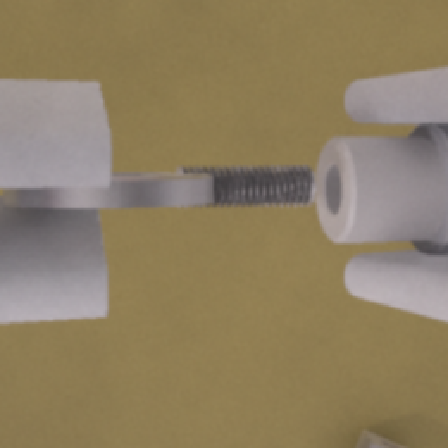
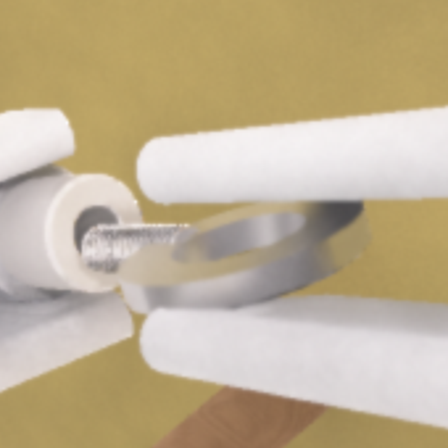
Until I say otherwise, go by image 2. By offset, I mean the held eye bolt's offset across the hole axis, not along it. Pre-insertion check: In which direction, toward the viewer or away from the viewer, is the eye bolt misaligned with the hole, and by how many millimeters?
Toward the viewer, 1.8 mm
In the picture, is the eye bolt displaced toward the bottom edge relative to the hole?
Yes
